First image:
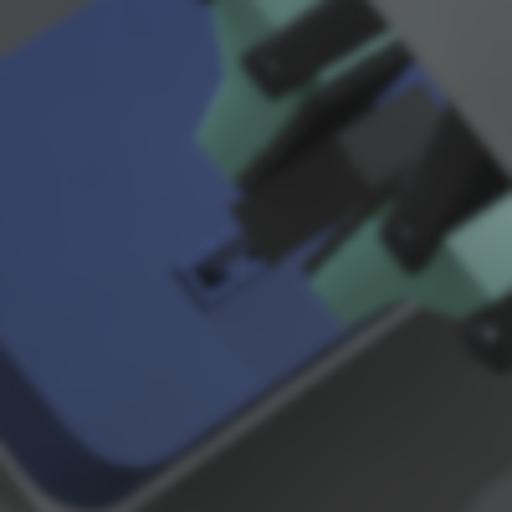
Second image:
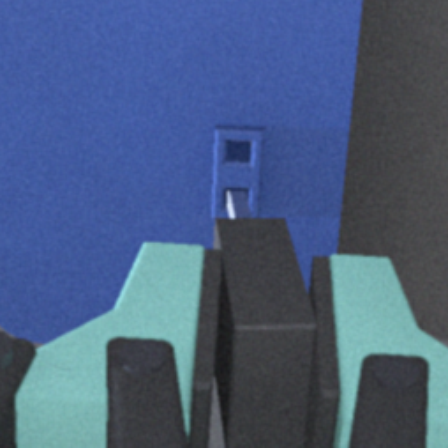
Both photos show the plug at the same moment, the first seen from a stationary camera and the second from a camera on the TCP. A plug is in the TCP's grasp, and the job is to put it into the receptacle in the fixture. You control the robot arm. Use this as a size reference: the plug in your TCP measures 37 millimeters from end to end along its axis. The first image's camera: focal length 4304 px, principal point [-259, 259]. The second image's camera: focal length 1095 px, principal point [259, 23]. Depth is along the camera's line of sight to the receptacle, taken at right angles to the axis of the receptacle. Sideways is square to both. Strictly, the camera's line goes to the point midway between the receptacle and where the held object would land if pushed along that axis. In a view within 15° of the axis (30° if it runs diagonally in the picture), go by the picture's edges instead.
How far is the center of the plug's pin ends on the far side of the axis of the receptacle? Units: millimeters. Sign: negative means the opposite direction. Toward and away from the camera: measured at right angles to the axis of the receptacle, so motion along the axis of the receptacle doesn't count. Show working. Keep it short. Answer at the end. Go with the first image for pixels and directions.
The first image: tip at [234, 249], receptacle at [233, 259]
The second image: tip at [235, 223], receptacle at [237, 177]
Let g be the gap along the axis, d the offset away from the first image's camera, and s the offset to the right in the first image
s ≈ -0.7 mm
In the first image it looks 1.1 mm out along the axis: 0.58 g + 0.81 d = 1.1
In the second image it looks 6.6 mm out along the axis: 0.54 g - 0.83 d - 0.16 s = 6.6
Solving: g = 6.7 mm, d = -3.4 mm
So: -3.4
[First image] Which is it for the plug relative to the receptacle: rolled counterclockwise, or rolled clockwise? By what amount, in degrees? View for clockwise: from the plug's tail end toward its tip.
Clockwise, 1 degree
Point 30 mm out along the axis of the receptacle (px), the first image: [330, 153]
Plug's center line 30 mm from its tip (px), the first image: [368, 158]
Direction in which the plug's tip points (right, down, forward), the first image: [-0.44, 0.36, 0.82]
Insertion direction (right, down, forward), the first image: [-0.30, 0.43, 0.85]
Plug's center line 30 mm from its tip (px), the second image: [263, 355]
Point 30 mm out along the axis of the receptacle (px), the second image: [230, 312]
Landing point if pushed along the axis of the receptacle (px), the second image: [236, 197]
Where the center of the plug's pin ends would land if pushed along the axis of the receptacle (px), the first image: [214, 272]
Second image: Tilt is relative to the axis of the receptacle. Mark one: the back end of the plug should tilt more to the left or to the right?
left
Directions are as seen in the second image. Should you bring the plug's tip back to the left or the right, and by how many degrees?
The right, 8°
